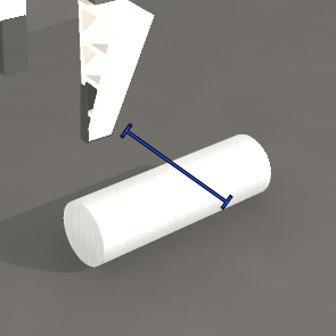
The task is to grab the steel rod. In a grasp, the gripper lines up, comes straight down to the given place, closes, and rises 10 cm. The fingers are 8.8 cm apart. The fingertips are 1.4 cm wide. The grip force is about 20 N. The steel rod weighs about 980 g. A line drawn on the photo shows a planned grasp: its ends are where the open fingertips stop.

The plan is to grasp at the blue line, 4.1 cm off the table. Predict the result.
The fingers miss it, and close on air.
